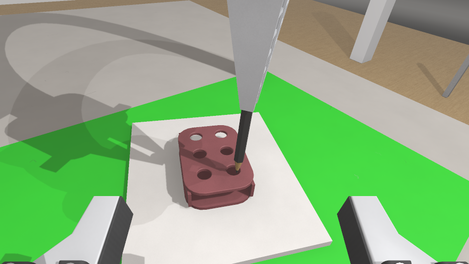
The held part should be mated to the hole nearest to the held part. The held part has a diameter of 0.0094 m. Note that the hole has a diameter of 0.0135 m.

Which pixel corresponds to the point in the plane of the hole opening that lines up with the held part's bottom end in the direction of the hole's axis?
(236, 173)

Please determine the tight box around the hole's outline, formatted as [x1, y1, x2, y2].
[226, 164, 240, 174]

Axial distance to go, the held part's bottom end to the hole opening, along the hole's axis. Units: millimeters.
1 mm

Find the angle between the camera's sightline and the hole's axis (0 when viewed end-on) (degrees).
44

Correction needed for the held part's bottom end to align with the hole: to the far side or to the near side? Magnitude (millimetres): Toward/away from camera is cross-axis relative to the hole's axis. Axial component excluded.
4 mm to the far side

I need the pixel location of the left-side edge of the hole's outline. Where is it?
(226, 168)

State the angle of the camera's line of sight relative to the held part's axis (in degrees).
41

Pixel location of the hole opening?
(233, 169)

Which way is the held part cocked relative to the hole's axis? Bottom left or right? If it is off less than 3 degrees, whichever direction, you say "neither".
neither

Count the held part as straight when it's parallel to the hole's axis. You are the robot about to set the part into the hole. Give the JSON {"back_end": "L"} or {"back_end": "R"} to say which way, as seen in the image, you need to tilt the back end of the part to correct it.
{"back_end": "L"}

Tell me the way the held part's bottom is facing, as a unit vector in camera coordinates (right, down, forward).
[-0.11, 0.75, 0.65]

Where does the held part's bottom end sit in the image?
(236, 172)

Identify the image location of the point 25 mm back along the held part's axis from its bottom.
(239, 154)
